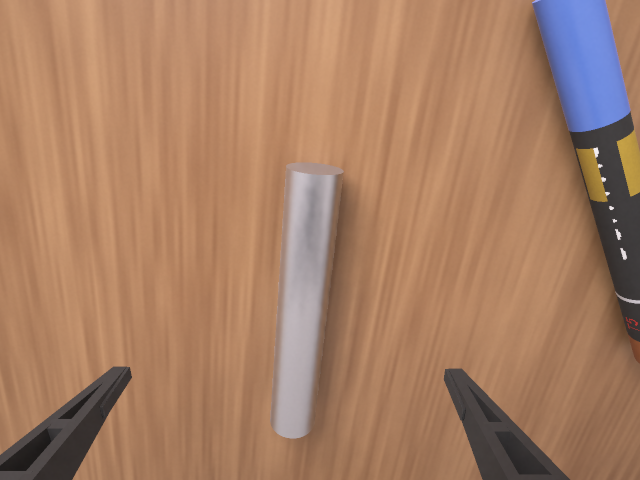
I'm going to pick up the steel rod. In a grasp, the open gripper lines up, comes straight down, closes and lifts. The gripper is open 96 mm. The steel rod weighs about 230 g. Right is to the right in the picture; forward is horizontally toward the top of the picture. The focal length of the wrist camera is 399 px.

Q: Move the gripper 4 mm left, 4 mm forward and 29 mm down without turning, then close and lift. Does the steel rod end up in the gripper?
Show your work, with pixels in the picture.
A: Open fingertips: (154, 309) and (412, 311)
Their height above the table: 9 mm
Way in: clear.
The fingers overlap it by 9 mm from their tips.
Width at the pads: 18 mm
Once gripped, the pads press on it head-on.
Weight: about 230 g
Center of mass: (302, 310), 0 mm horizontally from the middle of where it's gripped
The pads can hold that.
Answer: Yes.
